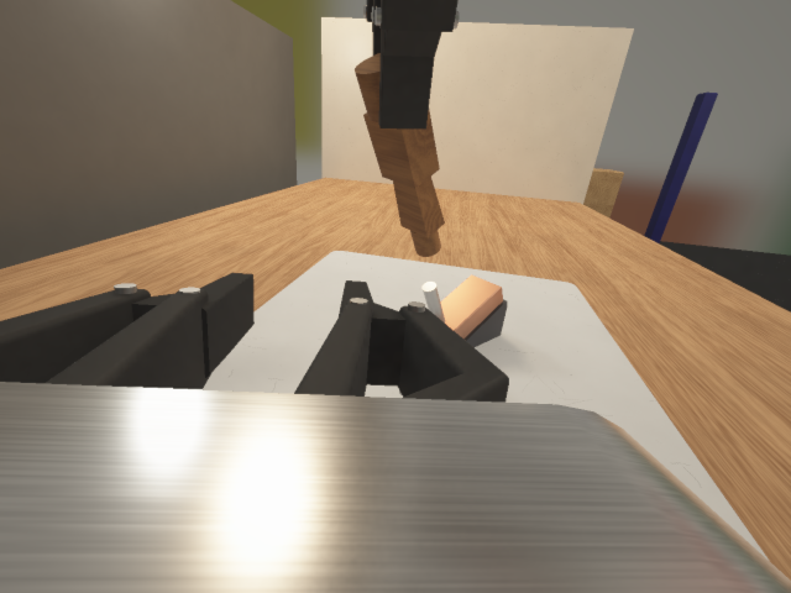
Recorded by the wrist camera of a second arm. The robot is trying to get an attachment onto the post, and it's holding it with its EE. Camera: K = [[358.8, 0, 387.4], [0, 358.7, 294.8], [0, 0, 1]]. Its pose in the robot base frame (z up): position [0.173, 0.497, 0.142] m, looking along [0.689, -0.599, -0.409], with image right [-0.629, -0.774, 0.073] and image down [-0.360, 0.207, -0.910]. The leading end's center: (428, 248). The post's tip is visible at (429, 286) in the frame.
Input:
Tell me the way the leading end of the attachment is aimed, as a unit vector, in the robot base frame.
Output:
[0.10, -0.50, -0.86]
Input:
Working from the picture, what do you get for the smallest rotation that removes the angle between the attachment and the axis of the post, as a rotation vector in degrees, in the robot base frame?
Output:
[4, 5, -3]
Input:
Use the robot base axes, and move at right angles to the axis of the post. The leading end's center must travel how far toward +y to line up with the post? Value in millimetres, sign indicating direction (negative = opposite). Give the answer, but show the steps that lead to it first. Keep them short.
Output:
Move to the right ≈ -5.8 mm, along [-0.60, -0.72, 0.35]
Move away from the viewer ≈ -0.6 mm, along [0.80, -0.54, 0.27]
y: -5.8 × -0.72 + -0.6 × -0.54 = 4.5 mm
=> 4.5
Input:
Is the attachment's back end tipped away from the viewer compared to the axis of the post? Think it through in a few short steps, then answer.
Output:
If it were straight, the attachment would be seen about 56° from end-on
It's seen about 49° from end-on
Its back end leans 56 - 49 = 7° toward the viewer, so its leading end points away from the viewer
=> no
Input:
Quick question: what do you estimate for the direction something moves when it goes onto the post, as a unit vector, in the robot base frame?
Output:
[0.00, -0.44, -0.90]
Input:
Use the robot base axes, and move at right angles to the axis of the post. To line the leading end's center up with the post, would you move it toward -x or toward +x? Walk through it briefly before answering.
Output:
Move to the right ≈ -5.8 mm, along [-0.60, -0.72, 0.35]
Move away from the viewer ≈ -0.6 mm, along [0.80, -0.54, 0.27]
x: -5.8 × -0.6 + -0.6 × 0.8 = 3.0 mm
=> +x
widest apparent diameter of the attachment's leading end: 26 px
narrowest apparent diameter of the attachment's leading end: 17 px
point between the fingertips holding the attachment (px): (396, 116)
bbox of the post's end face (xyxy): [422, 281, 436, 291]
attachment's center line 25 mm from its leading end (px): (420, 215)
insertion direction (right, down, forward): [0.28, 0.72, 0.63]
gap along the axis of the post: 29.0 mm
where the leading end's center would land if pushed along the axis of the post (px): (437, 283)
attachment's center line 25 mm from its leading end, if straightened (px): (419, 212)
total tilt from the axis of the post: 7 deg
